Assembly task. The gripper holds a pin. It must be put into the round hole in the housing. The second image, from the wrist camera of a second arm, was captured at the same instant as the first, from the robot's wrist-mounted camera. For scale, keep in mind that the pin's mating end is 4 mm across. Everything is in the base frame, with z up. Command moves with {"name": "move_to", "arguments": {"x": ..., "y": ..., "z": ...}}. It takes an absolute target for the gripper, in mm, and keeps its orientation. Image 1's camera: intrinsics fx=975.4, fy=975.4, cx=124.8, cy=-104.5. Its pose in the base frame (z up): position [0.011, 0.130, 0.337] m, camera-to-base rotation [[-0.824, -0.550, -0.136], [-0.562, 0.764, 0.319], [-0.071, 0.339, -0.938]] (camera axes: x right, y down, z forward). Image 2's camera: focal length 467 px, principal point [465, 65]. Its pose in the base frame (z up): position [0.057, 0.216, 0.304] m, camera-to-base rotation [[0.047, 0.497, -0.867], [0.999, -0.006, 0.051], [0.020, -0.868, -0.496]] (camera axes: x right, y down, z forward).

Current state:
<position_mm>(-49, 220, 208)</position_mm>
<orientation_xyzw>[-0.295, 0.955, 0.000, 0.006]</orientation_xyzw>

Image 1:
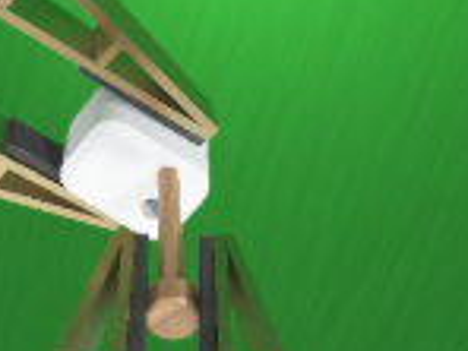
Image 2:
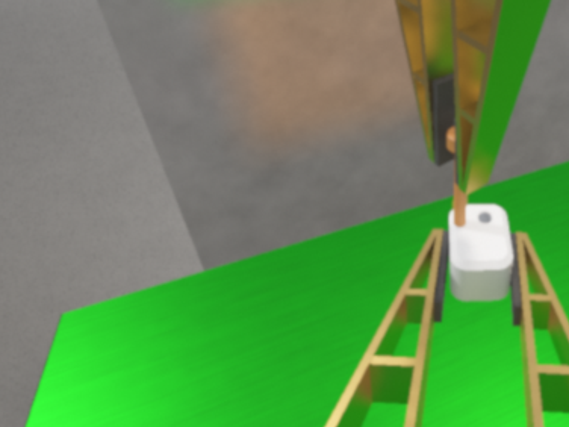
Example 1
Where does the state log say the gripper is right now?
(-49, 220, 208)
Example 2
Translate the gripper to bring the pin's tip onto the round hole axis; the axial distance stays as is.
{"name": "move_to", "arguments": {"x": -51, "y": 228, "z": 208}}
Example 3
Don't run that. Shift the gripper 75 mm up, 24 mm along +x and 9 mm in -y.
{"name": "move_to", "arguments": {"x": -25, "y": 211, "z": 283}}
